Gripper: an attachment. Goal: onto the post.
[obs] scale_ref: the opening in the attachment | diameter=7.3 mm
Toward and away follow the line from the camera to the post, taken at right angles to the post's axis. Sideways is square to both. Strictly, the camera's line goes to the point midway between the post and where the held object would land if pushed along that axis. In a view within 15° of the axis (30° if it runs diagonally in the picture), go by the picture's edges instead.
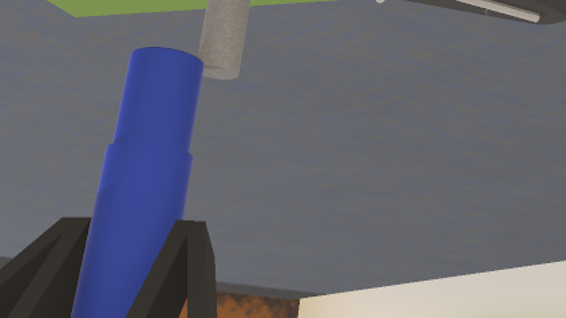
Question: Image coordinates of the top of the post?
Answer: (217, 72)
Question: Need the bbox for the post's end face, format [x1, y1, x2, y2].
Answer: [195, 65, 238, 79]
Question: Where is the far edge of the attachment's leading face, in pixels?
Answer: (167, 69)
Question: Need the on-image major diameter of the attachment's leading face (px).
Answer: 75 px
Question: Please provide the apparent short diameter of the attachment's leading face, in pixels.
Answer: 22 px
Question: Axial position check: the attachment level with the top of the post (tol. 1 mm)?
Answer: yes
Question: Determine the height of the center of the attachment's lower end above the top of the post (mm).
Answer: 0.1 mm
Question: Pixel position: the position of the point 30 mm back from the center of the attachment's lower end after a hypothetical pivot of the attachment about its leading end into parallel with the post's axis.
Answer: (133, 243)
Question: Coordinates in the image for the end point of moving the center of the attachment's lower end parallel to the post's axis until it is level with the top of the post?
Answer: (168, 58)
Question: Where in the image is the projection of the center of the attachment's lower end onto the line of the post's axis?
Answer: (217, 73)
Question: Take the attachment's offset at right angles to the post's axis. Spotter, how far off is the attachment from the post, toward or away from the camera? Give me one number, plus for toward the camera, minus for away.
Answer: +3.8 mm
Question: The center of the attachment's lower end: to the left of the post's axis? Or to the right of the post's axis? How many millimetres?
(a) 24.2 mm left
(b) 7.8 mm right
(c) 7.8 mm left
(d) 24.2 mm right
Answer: c
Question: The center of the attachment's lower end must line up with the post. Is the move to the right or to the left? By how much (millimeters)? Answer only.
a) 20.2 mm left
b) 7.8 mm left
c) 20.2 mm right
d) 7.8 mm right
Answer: d
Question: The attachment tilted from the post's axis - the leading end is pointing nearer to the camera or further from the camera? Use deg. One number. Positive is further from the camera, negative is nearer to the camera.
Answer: 0
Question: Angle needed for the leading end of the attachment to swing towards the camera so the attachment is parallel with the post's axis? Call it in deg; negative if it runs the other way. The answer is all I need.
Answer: 0
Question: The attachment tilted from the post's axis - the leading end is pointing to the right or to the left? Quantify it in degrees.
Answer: 0 deg
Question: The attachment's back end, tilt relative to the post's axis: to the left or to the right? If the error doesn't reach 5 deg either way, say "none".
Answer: none
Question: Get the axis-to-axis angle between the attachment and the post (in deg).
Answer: 0 deg
